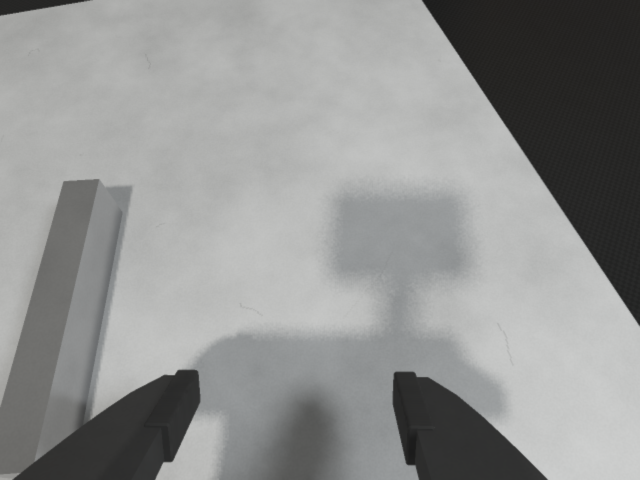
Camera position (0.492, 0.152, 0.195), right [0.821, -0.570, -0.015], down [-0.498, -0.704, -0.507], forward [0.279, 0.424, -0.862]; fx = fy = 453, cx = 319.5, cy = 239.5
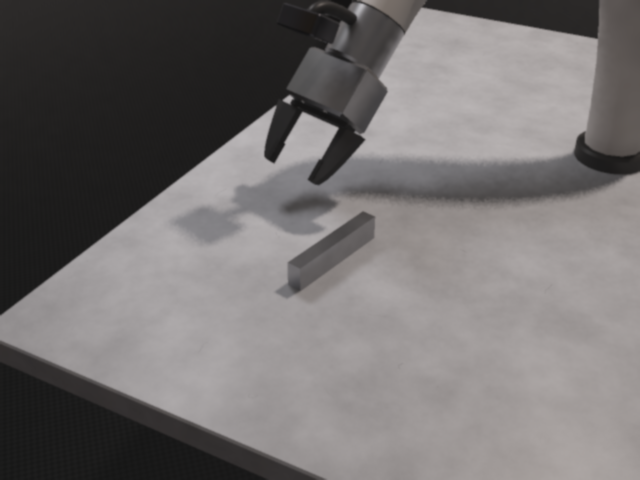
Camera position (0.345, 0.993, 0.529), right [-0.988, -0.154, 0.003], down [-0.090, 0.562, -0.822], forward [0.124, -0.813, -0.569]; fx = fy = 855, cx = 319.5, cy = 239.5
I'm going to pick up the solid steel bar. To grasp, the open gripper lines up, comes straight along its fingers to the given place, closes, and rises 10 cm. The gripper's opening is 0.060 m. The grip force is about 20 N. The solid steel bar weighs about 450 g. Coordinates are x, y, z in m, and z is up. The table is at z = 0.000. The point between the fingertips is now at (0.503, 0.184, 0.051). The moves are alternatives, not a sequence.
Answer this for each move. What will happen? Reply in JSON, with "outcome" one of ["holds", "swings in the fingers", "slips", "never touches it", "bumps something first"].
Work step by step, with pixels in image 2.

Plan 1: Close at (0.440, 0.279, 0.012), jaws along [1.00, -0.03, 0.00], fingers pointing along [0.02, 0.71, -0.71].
Open fingertips: (306, 251) and (363, 257)
Their height above the table: 0.012 m
Way in: clear.
The fingers overlap it by 0.027 m from their tips.
Width at the pads: 0.033 m
Once gripped, the pads press on it head-on.
Weight: about 450 g
Center of mass: (332, 249)
The pads can hold that.
Answer: {"outcome": "holds"}

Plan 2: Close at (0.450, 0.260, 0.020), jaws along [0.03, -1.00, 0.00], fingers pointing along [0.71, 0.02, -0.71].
Open fingertips: (323, 253) and (330, 221)
Their height above the table: 0.020 m
Way in: a finger hits the solid steel bar at (330, 248).
Answer: {"outcome": "bumps something first"}

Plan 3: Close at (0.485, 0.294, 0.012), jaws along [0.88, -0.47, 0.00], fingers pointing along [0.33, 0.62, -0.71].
Open fingertips: (266, 249) and (312, 269)
Their height above the table: 0.012 m
Way in: a finger hits the solid steel bar at (327, 245).
Answer: {"outcome": "bumps something first"}

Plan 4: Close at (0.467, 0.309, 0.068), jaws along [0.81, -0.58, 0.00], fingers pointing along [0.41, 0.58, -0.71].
Open fingertips: (281, 211) and (325, 235)
Their height above the table: 0.068 m
Way in: clear.
Between the pads: nothing. They close 0.052 m to the side of it.
Answer: {"outcome": "never touches it"}

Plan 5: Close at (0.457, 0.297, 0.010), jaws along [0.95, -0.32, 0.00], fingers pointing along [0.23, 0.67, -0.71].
Open fingertips: (289, 256) and (341, 272)
Their height above the table: 0.010 m
Way in: clear.
The fingers overlap it by 0.030 m from their tips.
Width at the pads: 0.021 m
Once gripped, the pads press on it head-on.
Weight: about 450 g
Center of mass: (332, 249)
The pads can hold that.
Answer: {"outcome": "holds"}

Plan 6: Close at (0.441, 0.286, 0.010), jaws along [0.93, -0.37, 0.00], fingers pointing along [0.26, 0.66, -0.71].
Open fingertips: (307, 251) and (357, 268)
Their height above the table: 0.010 m
Way in: clear.
The fingers overlap it by 0.030 m from their tips.
Width at the pads: 0.018 m
Once gripped, the pads press on it head-on.
Weight: about 450 g
Center of mass: (332, 249)
The pads can hold that.
Answer: {"outcome": "holds"}
